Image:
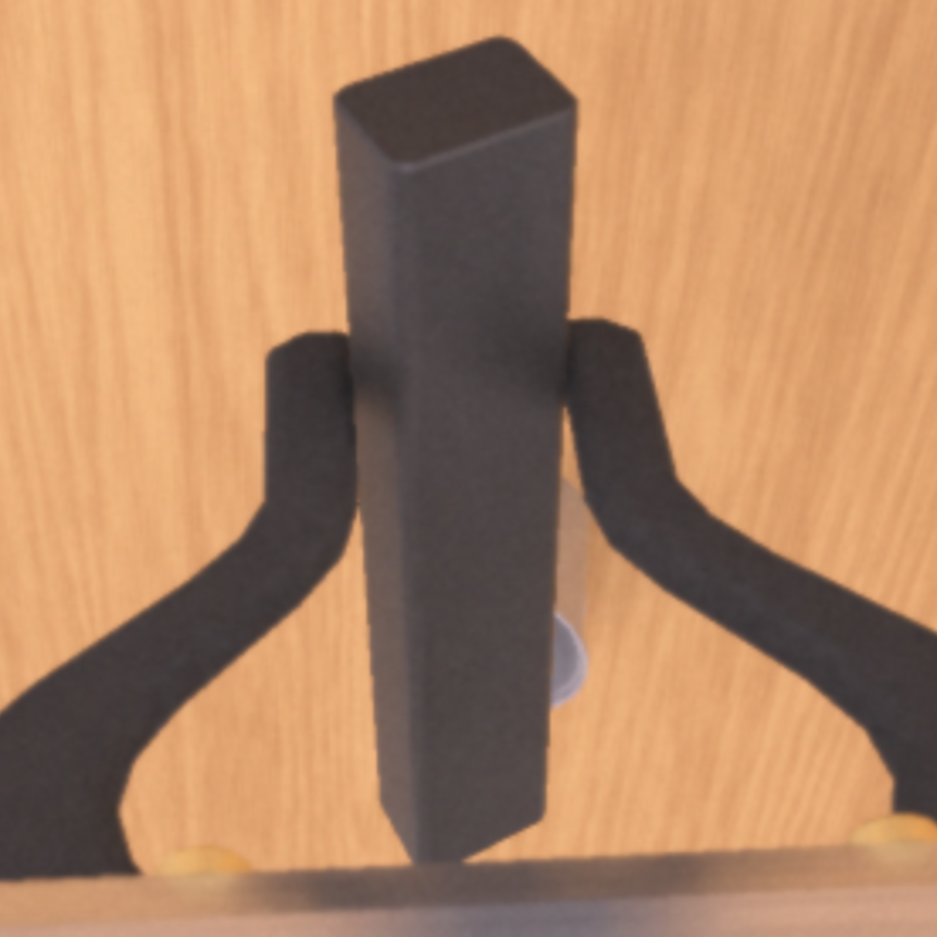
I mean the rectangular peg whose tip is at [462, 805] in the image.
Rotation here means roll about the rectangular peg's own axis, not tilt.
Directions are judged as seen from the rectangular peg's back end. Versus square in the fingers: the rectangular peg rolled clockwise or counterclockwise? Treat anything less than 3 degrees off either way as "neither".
Counterclockwise
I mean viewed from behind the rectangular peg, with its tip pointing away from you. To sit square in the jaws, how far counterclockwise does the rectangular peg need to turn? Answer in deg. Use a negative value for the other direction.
-24.4
